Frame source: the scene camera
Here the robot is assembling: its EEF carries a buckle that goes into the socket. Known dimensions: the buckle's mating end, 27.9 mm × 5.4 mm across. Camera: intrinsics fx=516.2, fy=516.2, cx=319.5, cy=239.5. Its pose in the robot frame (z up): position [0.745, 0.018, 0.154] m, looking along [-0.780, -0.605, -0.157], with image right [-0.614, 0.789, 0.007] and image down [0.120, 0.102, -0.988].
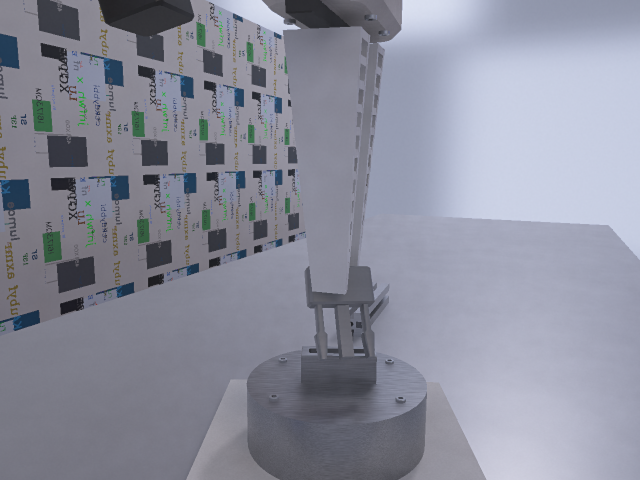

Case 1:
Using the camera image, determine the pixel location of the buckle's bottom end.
(346, 358)
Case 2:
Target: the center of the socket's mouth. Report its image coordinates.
(338, 350)
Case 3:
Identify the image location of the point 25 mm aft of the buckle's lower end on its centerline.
(341, 305)
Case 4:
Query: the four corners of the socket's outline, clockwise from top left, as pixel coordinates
(309, 348), (367, 349), (368, 353), (308, 352)
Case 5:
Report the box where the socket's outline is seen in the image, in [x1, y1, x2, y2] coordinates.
[308, 348, 368, 353]
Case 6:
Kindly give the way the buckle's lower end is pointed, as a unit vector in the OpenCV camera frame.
[0.09, 0.92, -0.39]
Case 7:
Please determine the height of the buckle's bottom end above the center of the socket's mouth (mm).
2.8 mm
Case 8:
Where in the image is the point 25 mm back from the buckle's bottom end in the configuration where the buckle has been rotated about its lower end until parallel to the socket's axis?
(347, 304)
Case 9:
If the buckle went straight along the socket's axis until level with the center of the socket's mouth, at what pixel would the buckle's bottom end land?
(346, 364)
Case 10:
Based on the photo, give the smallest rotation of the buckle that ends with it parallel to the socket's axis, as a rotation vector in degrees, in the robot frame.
[-24, 22, 0]
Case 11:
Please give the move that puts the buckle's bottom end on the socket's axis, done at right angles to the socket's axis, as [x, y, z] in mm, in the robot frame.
[-11.4, -12.8, 0.0]
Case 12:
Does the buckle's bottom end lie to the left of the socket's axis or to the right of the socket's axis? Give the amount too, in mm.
Right, 3.9 mm
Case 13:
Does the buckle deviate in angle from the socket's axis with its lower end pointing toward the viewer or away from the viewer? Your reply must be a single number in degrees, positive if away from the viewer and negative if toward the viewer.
-32
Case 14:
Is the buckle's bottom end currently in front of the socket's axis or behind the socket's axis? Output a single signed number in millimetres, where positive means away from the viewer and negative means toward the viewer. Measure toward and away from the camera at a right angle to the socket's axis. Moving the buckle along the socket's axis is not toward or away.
-16.7
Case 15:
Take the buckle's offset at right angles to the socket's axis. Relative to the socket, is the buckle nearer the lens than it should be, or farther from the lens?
Nearer
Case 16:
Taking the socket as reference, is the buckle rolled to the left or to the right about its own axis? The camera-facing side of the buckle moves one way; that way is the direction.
Right
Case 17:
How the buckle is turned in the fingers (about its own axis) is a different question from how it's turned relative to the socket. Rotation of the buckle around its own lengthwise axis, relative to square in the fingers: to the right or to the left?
Right
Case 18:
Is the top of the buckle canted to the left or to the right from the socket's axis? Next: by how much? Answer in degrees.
Left, 7°
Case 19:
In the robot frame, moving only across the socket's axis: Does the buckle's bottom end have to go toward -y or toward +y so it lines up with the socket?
-y
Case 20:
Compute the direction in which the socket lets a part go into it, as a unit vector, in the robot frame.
[0.00, 0.00, -1.00]
